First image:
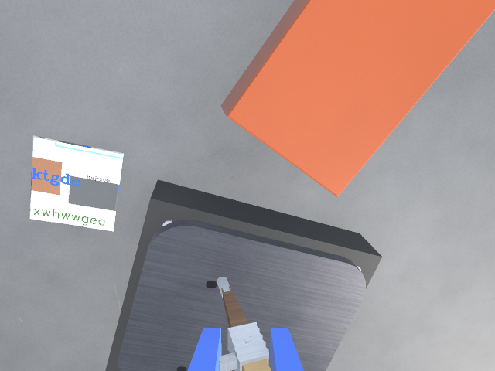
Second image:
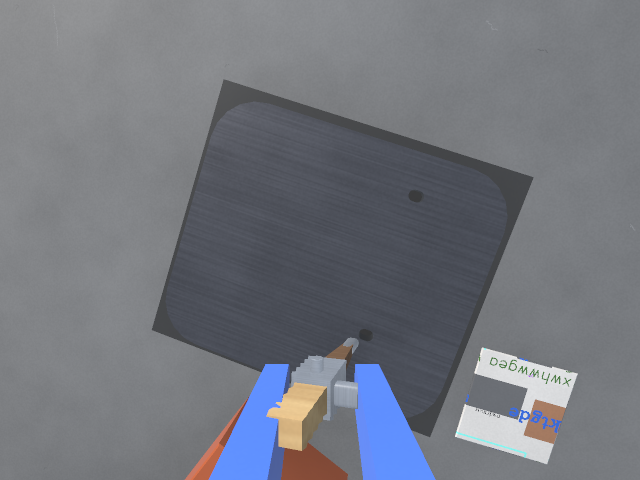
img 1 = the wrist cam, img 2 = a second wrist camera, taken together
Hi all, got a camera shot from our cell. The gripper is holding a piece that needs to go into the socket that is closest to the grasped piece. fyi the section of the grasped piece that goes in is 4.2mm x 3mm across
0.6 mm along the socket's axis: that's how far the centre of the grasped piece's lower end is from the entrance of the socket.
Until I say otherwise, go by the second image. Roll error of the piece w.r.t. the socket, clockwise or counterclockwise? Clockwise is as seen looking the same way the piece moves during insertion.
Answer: counterclockwise

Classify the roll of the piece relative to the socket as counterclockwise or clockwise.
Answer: counterclockwise

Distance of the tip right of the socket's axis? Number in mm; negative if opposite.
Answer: -4

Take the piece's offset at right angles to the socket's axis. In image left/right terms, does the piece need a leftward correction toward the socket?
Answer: No

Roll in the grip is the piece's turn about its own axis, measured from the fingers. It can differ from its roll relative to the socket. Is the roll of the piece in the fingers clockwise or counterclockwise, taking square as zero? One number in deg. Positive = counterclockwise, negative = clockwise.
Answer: -1

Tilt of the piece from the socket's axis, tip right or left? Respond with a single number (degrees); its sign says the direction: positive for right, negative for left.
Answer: 10

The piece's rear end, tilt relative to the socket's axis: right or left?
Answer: left

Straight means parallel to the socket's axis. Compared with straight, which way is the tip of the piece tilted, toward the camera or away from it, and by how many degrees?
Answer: Away from the camera, 2°

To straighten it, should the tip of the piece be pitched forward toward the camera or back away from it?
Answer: The tip should be pitched forward toward the camera.

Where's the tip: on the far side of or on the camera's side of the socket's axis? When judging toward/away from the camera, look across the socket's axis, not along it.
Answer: far side

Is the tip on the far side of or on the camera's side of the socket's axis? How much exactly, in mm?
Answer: far side, 3 mm
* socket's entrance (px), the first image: (211, 284)
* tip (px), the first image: (221, 279)
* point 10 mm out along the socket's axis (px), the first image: (212, 300)
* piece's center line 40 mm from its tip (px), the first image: (251, 361)
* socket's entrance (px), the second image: (365, 335)
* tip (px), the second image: (352, 342)
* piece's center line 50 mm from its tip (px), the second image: (298, 413)
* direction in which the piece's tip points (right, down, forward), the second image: [0.29, -0.03, 0.96]
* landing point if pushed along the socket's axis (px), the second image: (352, 341)
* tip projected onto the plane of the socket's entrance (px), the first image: (221, 278)

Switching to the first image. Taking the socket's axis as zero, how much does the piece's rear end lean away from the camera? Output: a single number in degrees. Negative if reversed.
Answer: 3

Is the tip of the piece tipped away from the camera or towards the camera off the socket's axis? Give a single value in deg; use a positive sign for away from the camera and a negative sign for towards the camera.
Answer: -3
